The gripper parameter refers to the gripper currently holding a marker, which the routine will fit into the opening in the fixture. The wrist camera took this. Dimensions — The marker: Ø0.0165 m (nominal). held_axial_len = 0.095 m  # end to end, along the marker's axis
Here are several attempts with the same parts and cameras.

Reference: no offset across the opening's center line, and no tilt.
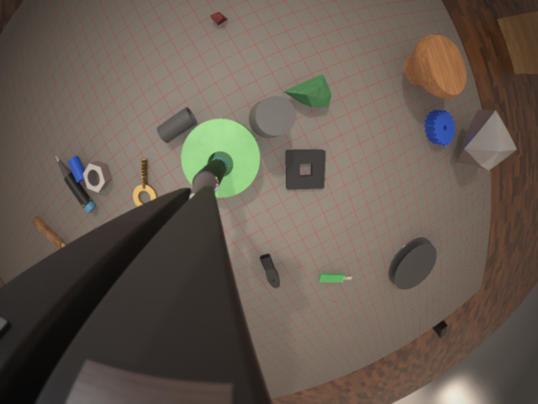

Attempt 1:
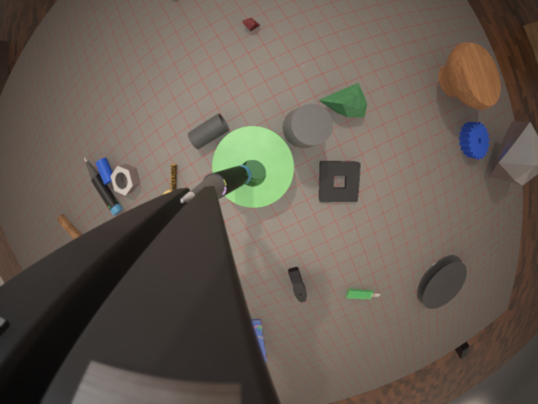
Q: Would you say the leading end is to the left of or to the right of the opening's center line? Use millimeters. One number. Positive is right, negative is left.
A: -7.6
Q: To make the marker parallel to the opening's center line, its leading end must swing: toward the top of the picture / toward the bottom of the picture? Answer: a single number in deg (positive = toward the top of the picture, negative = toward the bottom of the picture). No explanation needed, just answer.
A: 3
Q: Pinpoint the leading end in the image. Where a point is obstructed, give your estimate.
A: (242, 174)
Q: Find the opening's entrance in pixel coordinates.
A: (252, 173)

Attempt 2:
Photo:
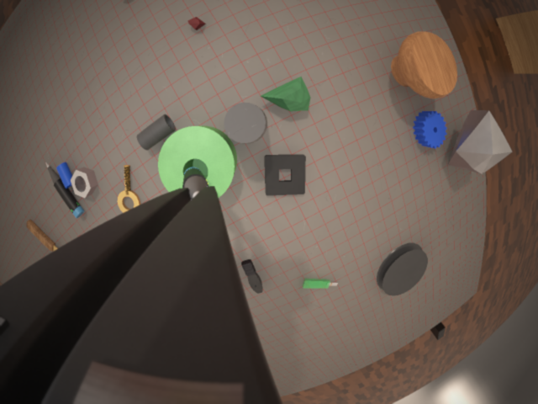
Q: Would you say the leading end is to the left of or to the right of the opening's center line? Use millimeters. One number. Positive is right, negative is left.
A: 0.3
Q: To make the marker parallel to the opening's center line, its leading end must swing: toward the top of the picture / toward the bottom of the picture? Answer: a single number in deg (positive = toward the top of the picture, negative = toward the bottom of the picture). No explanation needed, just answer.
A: 5
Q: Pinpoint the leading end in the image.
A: (193, 176)
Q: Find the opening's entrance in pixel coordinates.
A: (195, 171)

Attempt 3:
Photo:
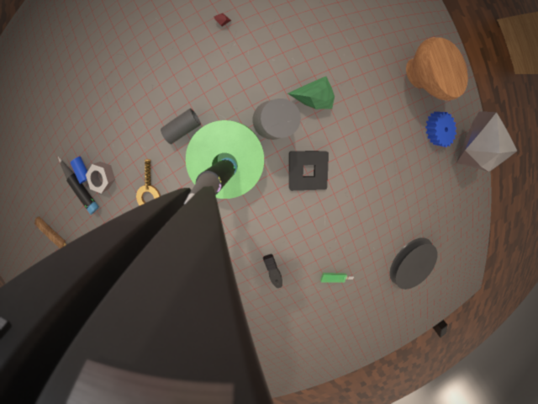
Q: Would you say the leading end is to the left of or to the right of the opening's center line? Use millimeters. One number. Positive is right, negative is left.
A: 4.1
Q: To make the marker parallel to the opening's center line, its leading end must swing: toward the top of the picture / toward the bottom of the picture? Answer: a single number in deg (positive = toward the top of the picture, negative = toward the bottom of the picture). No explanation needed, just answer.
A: 1
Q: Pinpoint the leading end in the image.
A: (227, 167)
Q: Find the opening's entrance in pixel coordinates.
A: (224, 165)
